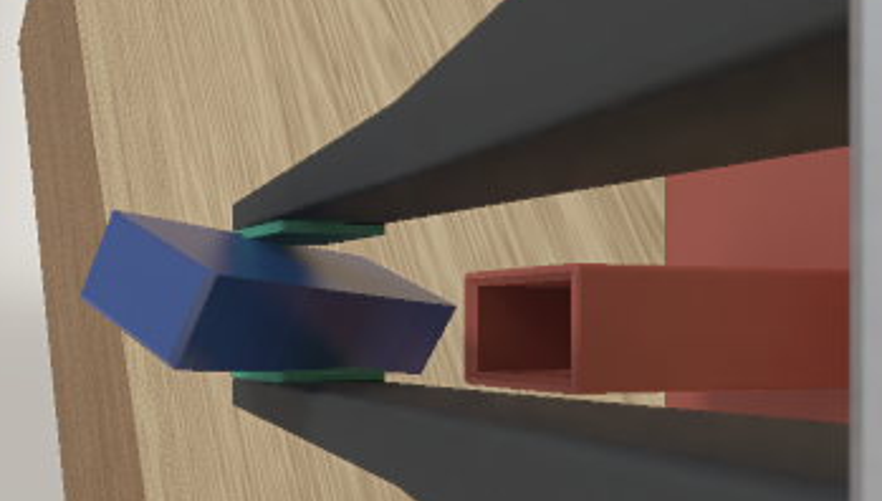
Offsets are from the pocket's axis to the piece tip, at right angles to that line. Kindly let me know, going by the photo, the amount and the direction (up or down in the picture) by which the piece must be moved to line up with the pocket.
Down, 2.5 mm
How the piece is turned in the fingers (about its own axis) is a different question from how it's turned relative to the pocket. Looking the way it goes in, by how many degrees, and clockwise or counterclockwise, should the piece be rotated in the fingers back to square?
It should be rotated 28° counterclockwise back to square.
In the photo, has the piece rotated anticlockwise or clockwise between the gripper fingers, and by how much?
It has rotated 28° clockwise between the fingers.
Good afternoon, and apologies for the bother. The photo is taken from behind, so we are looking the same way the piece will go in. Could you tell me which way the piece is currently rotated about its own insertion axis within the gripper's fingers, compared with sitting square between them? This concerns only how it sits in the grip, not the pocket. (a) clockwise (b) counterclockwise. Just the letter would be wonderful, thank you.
a
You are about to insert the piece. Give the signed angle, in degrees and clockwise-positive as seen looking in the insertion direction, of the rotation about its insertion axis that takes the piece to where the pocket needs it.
-27°
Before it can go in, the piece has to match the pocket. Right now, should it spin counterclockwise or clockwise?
counterclockwise
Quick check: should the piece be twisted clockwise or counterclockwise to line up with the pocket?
counterclockwise
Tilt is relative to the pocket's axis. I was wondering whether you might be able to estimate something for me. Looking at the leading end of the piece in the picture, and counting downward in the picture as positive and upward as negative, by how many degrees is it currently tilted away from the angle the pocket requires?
+3°
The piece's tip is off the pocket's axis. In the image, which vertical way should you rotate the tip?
Up
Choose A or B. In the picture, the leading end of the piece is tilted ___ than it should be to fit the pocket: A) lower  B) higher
A
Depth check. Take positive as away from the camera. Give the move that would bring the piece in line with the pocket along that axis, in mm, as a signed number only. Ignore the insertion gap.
-9.2
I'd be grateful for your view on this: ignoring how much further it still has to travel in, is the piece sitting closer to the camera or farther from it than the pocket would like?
farther
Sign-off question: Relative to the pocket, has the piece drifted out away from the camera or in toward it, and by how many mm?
Out away from the camera, 9.2 mm
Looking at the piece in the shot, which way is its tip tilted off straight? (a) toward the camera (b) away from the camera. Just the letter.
b
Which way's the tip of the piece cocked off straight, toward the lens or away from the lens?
Away
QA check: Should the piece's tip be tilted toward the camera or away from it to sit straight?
The tip should be tilted 29° toward the camera.
